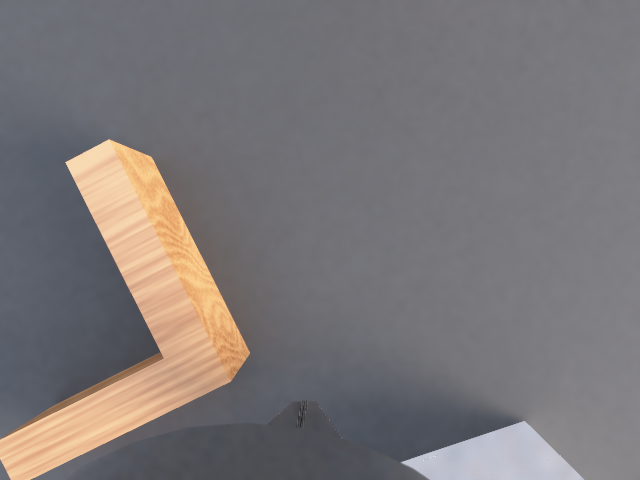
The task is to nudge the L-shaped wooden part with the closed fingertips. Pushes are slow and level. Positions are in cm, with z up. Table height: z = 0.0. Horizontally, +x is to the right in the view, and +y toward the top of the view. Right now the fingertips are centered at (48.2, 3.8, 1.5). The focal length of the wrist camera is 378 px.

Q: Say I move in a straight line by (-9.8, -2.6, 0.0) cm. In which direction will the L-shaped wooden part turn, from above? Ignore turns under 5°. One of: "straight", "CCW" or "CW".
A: straight
